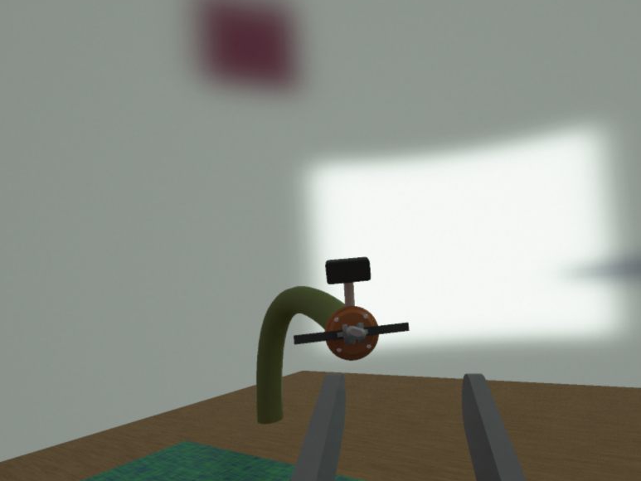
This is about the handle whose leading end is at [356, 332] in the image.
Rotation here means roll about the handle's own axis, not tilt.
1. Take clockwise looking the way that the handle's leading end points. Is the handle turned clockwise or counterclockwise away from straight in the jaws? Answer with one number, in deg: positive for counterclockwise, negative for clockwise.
23
